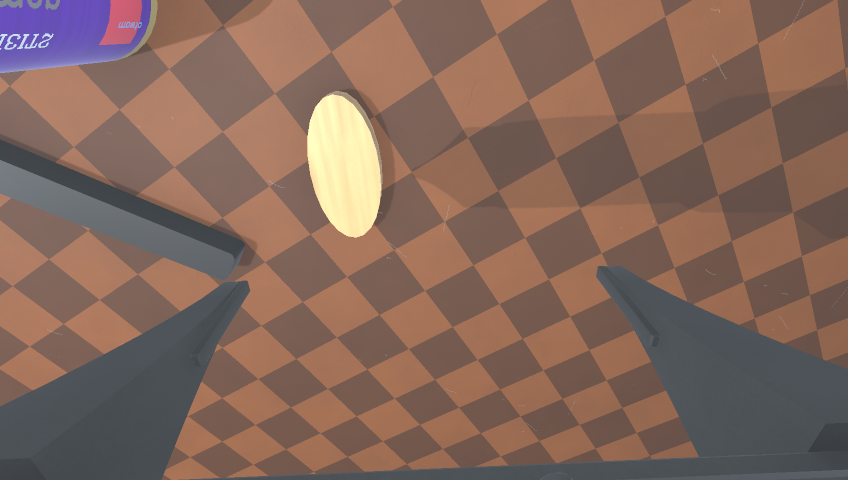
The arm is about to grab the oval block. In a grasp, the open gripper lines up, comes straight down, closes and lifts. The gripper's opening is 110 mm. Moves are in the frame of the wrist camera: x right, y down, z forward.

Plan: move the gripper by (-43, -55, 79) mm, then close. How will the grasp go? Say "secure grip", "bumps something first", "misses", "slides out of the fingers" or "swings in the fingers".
secure grip

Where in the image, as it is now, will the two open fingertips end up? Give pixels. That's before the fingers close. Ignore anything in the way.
(231, 159) and (446, 151)

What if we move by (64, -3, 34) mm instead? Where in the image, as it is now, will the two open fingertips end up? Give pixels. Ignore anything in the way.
(446, 268) and (718, 257)

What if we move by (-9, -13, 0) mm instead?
(221, 245) and (568, 231)

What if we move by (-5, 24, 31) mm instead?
(271, 338) and (550, 327)
